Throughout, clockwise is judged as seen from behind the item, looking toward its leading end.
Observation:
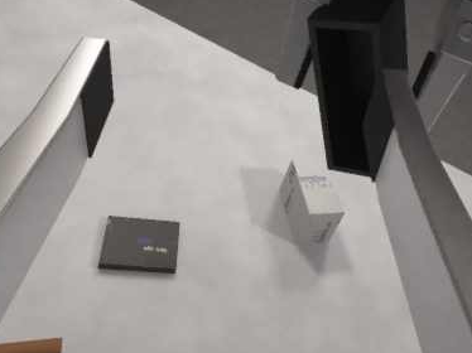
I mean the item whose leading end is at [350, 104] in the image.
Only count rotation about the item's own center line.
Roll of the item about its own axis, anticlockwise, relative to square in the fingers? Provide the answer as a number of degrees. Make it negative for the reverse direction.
-24.6
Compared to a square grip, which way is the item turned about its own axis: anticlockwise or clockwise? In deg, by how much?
24.6 degrees clockwise
